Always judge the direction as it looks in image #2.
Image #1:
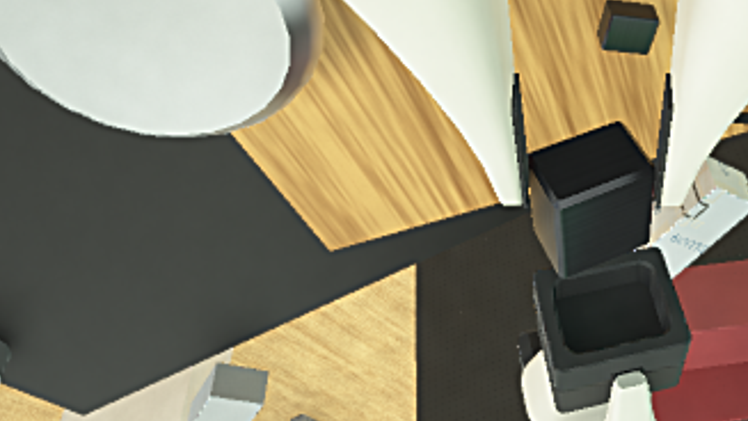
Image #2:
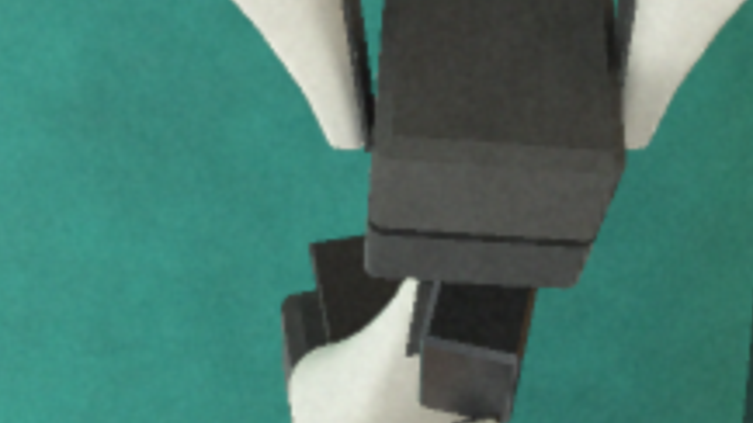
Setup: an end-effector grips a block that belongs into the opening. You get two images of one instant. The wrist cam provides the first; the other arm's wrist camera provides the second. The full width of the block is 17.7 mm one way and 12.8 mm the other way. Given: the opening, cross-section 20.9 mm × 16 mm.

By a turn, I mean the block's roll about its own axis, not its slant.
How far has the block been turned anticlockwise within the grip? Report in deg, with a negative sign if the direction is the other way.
-26
